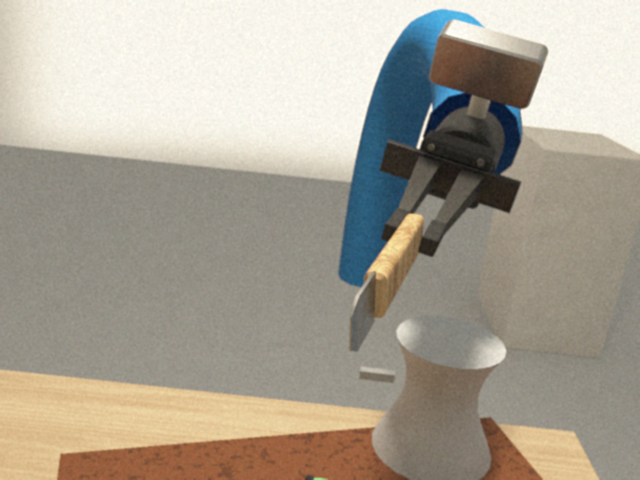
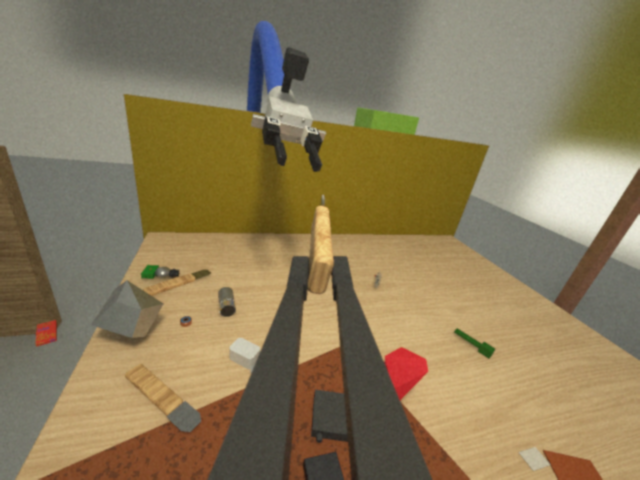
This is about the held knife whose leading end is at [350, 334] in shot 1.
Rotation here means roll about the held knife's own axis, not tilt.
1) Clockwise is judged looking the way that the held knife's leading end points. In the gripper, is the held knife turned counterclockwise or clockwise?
clockwise
